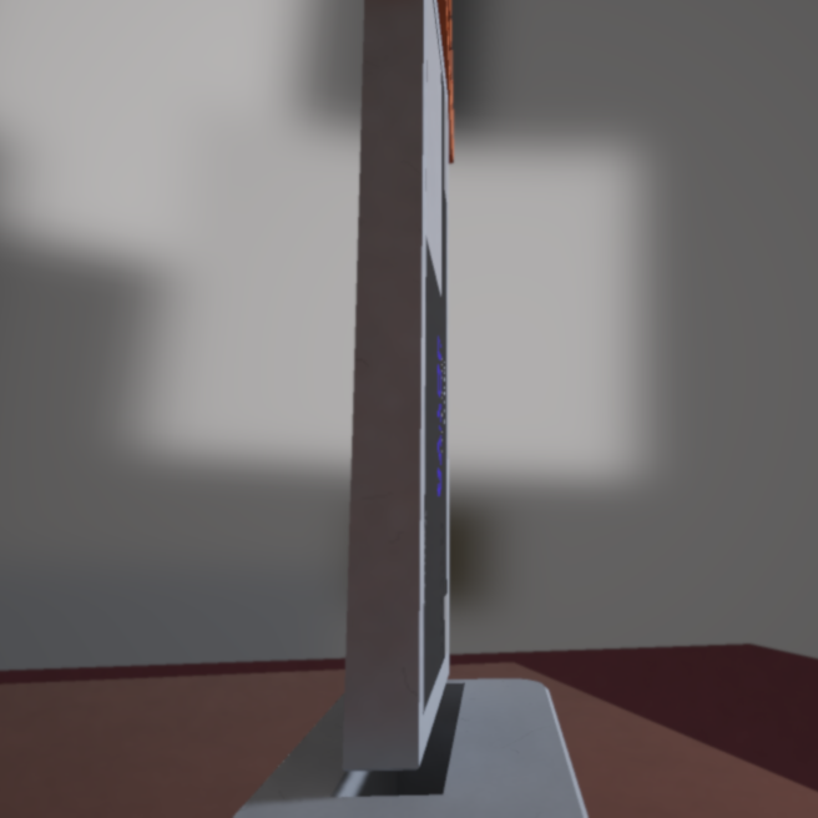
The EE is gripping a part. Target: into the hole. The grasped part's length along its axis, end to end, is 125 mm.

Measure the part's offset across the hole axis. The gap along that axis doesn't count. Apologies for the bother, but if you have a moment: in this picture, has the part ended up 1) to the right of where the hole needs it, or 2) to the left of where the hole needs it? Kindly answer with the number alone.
2

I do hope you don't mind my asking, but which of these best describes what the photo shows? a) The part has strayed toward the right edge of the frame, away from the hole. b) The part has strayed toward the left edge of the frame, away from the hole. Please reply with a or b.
b

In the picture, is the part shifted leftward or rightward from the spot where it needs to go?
It's shifted leftward.
